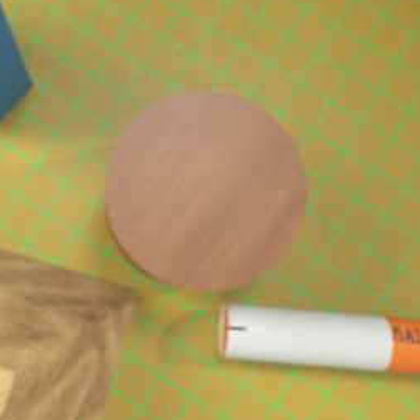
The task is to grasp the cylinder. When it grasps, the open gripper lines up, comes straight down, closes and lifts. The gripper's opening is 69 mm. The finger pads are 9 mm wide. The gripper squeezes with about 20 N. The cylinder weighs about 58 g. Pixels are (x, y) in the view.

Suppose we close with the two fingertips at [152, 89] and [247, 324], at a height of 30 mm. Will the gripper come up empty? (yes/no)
no
